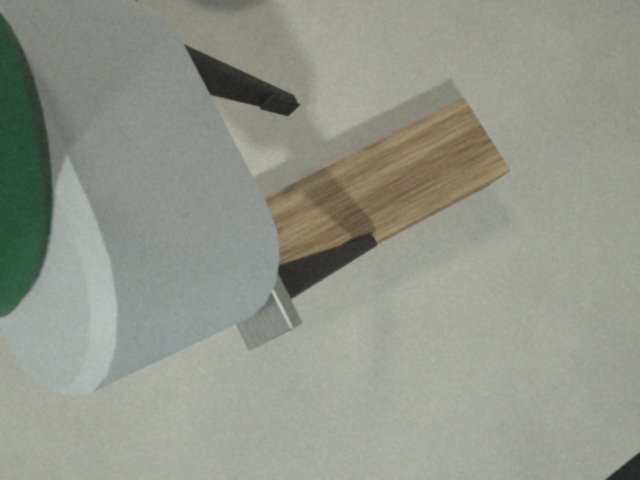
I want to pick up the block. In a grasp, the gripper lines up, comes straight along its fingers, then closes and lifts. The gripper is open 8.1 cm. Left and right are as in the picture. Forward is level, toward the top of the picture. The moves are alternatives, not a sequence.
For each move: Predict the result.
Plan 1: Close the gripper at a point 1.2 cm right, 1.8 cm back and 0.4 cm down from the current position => It slips out as the fingers close.
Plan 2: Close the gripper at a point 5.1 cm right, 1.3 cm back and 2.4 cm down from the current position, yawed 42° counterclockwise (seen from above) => A finger hits the block on the way in.
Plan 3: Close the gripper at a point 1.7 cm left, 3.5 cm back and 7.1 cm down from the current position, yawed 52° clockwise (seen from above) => A finger hits the table on the way in.
